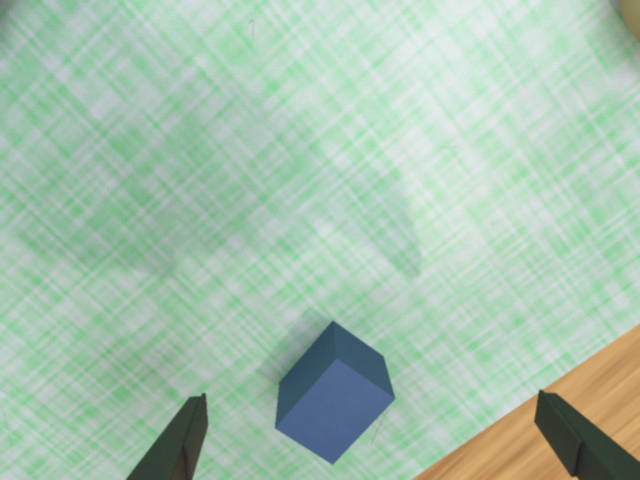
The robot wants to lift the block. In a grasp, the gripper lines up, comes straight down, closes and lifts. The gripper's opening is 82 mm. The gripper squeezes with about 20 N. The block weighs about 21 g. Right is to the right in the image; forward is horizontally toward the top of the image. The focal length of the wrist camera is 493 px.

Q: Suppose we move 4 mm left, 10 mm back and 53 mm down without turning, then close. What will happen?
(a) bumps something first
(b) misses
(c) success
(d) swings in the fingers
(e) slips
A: e

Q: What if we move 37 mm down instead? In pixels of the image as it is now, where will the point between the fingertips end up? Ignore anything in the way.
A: (358, 336)

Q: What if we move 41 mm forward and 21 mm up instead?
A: (394, 287)

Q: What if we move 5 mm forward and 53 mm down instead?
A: (354, 300)
